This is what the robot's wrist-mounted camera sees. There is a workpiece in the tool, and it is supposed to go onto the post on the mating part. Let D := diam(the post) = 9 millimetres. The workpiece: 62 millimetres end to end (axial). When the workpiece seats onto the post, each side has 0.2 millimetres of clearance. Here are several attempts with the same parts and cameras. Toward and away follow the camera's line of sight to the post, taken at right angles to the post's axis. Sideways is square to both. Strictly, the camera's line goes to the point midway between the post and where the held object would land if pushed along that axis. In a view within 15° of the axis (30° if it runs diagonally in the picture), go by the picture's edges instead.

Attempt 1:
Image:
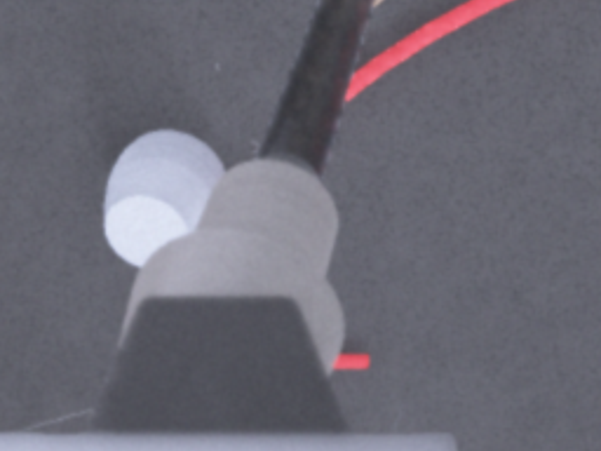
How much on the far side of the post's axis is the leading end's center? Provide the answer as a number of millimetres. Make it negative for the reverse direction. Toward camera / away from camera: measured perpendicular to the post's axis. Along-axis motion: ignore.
0

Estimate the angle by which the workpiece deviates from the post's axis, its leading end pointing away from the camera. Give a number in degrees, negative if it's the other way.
0

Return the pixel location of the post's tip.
(283, 184)

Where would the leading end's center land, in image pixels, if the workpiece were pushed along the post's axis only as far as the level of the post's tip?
(283, 184)

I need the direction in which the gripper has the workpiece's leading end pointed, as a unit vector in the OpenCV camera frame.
[0.22, -0.54, 0.82]

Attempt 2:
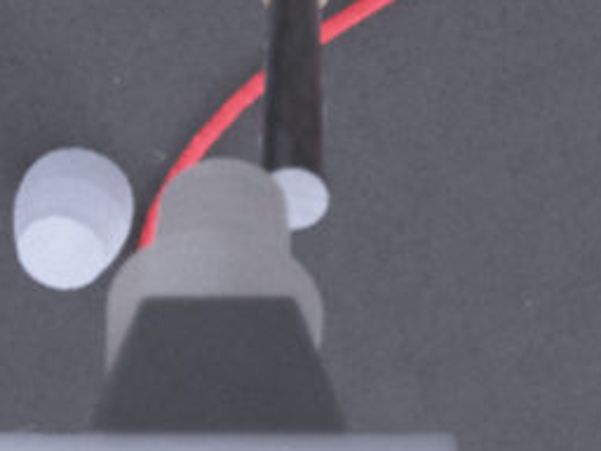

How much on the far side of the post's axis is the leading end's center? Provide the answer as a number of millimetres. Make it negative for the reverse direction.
-2

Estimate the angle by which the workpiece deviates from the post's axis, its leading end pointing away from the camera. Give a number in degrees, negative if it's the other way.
0

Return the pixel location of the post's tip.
(291, 199)

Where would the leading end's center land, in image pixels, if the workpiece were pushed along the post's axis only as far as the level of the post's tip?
(227, 178)

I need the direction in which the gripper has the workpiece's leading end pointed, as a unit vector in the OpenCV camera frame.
[0.05, -0.54, 0.84]

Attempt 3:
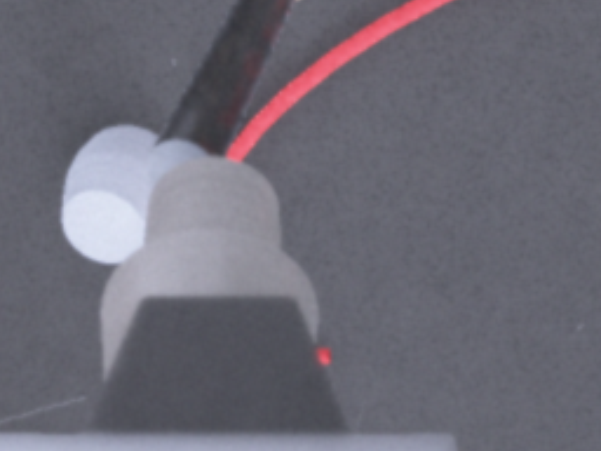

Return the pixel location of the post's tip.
(181, 171)

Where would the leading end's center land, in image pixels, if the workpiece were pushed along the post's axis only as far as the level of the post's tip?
(226, 179)

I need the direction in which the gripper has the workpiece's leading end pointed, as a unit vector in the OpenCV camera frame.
[0.01, -0.55, 0.83]

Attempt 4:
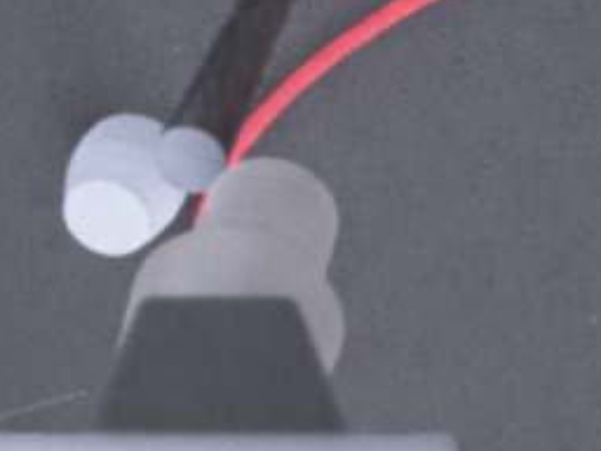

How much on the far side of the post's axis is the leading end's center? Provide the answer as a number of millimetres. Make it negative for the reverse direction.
2

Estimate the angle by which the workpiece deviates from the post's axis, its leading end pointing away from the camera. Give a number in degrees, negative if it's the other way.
0

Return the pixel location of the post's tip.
(188, 161)

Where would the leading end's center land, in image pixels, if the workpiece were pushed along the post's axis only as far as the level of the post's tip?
(272, 212)

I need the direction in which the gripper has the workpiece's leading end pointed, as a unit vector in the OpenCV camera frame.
[0.22, -0.54, 0.81]

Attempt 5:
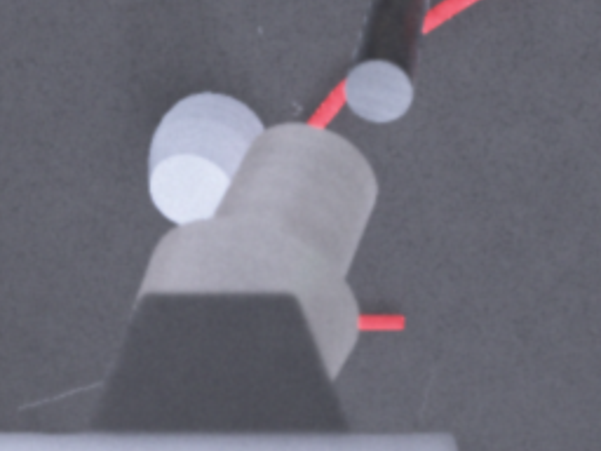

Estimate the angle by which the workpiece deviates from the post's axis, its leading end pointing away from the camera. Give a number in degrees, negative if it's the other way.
-12

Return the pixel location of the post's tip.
(378, 91)

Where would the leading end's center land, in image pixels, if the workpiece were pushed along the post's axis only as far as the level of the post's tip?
(339, 83)

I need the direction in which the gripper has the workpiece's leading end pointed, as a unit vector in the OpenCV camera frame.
[0.35, -0.65, 0.67]

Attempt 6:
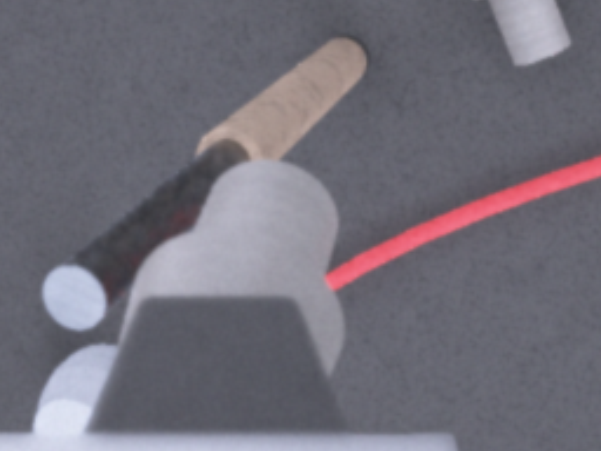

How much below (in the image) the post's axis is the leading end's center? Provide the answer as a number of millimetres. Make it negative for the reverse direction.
-15

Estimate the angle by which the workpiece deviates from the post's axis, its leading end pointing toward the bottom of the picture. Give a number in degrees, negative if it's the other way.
-15

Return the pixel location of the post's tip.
(73, 298)

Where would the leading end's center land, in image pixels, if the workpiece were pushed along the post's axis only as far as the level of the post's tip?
(277, 210)

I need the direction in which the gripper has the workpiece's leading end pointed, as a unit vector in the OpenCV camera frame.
[0.22, -0.54, 0.82]

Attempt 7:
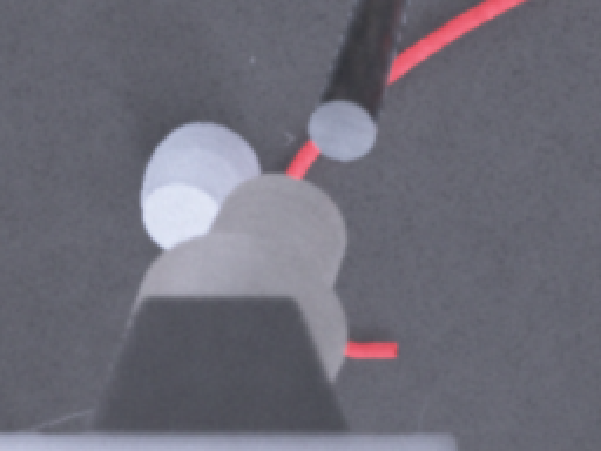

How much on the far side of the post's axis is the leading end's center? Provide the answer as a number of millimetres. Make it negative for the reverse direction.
3

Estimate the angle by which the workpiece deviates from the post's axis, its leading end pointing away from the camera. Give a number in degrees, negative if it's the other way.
2

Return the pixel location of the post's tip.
(341, 131)

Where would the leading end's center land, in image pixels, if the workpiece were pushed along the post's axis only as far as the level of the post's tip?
(313, 143)

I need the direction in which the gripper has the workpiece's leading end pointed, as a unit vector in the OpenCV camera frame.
[0.25, -0.48, 0.84]

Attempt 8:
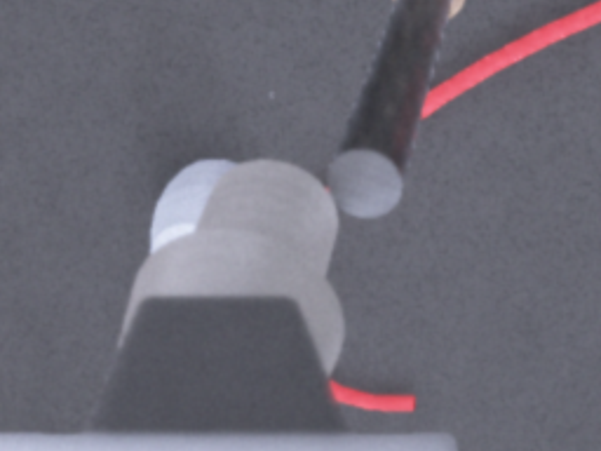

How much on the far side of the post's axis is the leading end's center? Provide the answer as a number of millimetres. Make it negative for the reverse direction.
7

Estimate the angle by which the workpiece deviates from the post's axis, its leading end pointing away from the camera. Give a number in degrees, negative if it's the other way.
-2

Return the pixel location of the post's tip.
(363, 184)

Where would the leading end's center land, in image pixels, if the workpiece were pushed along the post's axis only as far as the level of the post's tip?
(276, 207)

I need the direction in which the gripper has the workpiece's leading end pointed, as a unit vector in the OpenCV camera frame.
[0.22, -0.54, 0.82]
